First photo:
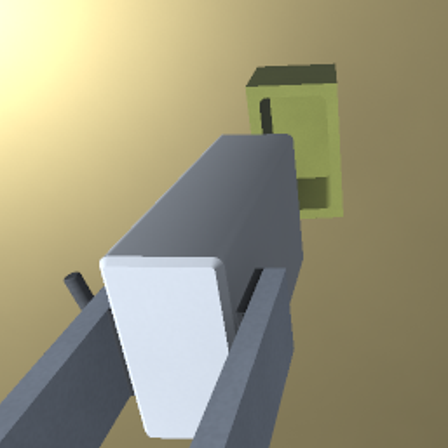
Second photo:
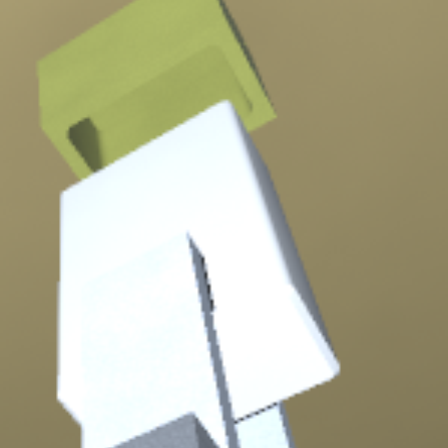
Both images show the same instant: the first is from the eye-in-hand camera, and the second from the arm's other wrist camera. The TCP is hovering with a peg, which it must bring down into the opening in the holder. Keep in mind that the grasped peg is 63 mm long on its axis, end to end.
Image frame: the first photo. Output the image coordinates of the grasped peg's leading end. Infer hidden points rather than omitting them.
(263, 200)

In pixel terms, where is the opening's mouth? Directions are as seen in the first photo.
(297, 155)

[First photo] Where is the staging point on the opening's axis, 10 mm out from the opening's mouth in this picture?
(295, 167)

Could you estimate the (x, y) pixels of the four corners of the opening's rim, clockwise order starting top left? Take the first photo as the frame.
(258, 98), (325, 95), (332, 208), (271, 211)

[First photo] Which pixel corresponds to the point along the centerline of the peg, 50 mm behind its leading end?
(203, 312)

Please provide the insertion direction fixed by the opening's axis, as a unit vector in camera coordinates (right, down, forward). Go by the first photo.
[-0.06, -0.43, 0.90]

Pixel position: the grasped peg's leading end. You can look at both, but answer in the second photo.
(163, 183)

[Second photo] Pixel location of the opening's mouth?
(159, 122)

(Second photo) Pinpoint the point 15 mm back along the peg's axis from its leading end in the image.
(170, 221)

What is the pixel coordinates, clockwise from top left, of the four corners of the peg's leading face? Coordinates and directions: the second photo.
(65, 193), (225, 102), (263, 172), (108, 254)

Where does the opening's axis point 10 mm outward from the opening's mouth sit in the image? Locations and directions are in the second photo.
(164, 145)

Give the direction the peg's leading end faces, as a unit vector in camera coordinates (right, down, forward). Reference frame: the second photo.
[0.00, -0.62, 0.78]

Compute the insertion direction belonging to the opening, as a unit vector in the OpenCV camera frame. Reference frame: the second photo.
[-0.05, -0.70, 0.71]

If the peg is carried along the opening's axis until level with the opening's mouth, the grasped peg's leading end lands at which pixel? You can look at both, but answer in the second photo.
(144, 97)

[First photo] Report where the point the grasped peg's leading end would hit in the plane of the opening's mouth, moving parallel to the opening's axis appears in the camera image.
(274, 156)

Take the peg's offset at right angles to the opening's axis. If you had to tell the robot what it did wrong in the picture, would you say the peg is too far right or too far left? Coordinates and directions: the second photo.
I'd say it's too far left.

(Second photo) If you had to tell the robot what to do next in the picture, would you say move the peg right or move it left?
I'd say move it right.

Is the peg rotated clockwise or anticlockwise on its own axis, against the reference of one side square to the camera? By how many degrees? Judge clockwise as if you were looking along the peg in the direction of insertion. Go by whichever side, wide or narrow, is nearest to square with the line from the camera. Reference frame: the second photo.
Anticlockwise, 20°

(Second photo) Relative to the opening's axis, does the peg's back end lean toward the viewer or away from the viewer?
Toward

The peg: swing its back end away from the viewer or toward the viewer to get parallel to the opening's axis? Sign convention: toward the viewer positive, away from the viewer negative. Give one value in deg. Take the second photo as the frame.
-6

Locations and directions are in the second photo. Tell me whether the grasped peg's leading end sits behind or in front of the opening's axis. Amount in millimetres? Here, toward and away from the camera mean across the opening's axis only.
In front, 7.1 mm

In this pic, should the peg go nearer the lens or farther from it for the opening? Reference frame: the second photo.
Farther

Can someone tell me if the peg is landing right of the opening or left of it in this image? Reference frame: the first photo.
It's landing left of it.

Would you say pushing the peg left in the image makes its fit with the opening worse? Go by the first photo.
Yes
